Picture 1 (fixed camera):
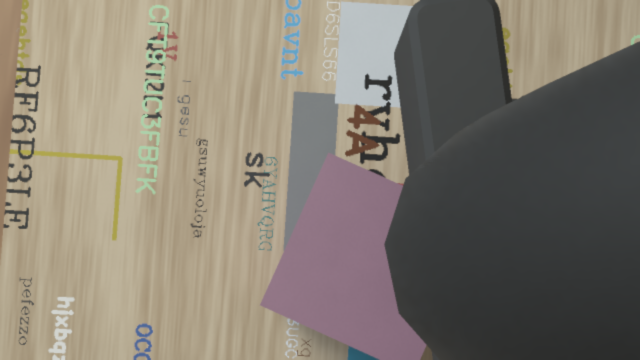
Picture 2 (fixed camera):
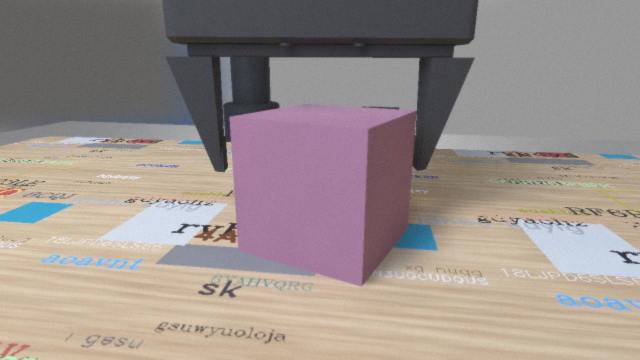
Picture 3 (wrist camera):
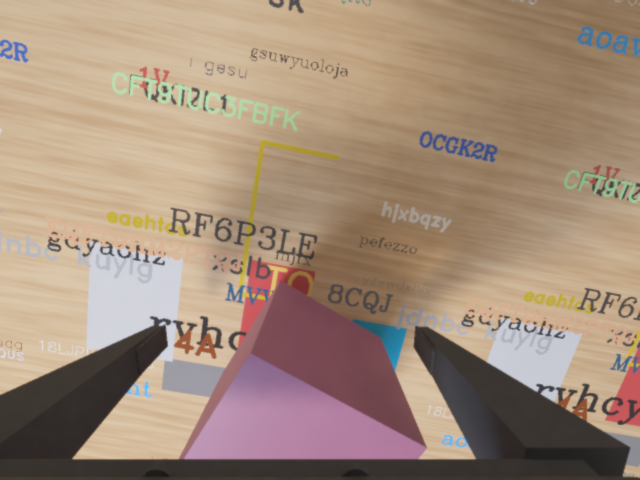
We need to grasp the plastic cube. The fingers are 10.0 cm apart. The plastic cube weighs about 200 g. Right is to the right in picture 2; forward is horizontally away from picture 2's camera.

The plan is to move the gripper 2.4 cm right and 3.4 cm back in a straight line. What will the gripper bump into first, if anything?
The plastic cube
